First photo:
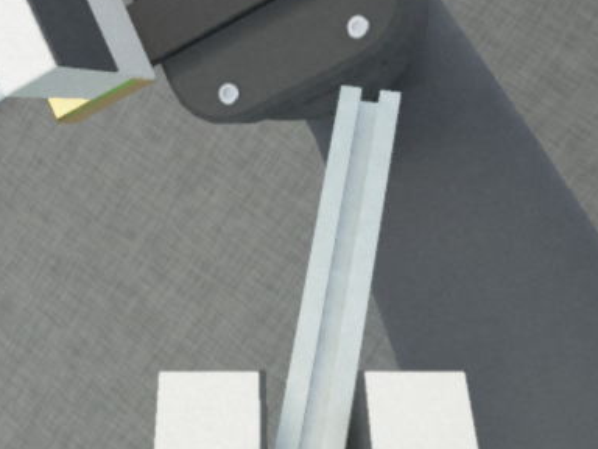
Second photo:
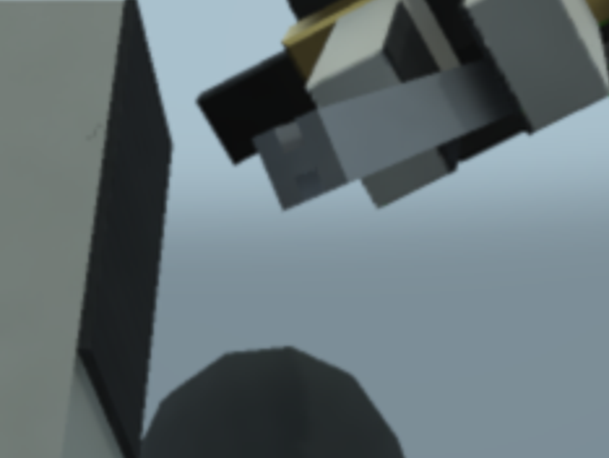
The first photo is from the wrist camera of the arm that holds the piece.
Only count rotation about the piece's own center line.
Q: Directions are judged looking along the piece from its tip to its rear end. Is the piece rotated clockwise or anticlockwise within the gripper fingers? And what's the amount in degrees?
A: 3 degrees clockwise
